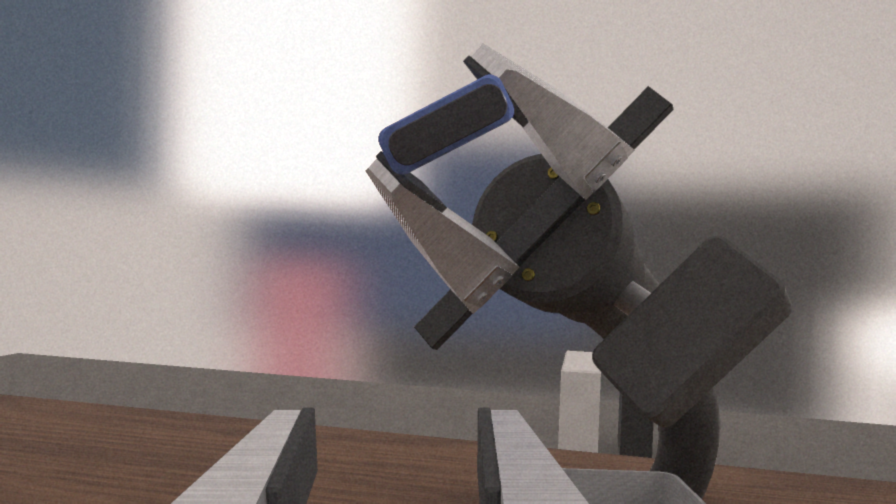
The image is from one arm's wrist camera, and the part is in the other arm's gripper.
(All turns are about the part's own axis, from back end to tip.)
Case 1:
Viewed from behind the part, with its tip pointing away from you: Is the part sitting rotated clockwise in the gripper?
no
